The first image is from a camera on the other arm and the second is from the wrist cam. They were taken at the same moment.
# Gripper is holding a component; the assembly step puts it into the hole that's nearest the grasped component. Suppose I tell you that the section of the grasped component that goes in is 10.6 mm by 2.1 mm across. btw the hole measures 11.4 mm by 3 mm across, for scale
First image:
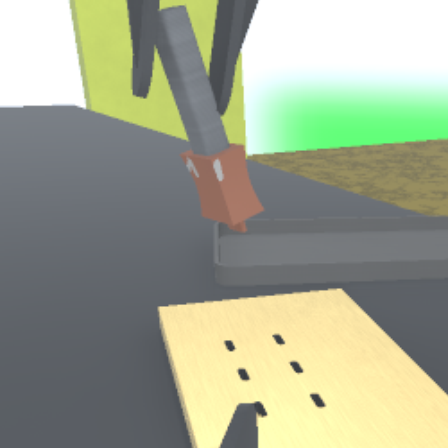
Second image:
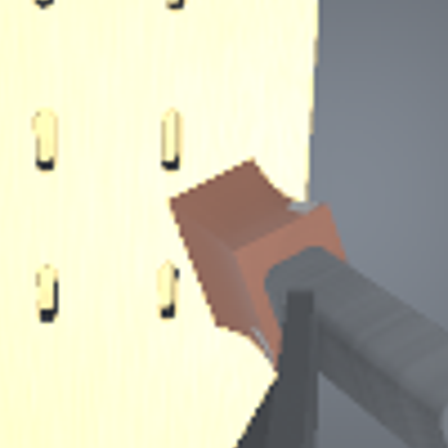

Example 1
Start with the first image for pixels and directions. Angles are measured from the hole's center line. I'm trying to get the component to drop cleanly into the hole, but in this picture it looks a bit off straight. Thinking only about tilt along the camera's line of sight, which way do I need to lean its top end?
Away from the camera
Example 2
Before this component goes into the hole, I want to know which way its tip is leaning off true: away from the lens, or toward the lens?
Away from the lens
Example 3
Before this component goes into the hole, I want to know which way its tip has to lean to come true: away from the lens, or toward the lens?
Toward the lens
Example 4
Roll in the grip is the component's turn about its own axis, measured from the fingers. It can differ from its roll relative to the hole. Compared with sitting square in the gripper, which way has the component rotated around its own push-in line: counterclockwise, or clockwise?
It has rotated counterclockwise, by 18 degrees.
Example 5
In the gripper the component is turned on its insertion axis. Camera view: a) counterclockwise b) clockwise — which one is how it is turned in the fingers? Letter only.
a
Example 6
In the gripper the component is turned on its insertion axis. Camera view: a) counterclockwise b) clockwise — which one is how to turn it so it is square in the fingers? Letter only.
b
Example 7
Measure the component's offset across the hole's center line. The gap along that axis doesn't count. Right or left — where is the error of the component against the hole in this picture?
Right
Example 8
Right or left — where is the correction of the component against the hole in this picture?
Left
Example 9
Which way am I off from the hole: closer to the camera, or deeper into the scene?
Closer to the camera.
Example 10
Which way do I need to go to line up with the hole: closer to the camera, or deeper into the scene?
Deeper into the scene.
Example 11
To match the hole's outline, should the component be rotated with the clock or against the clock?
with
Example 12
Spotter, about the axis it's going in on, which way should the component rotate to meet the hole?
Clockwise
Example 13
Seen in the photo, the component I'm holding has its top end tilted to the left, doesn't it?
Yes
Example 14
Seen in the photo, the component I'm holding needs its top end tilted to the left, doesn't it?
No
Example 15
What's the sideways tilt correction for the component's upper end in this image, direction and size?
Right, 14°
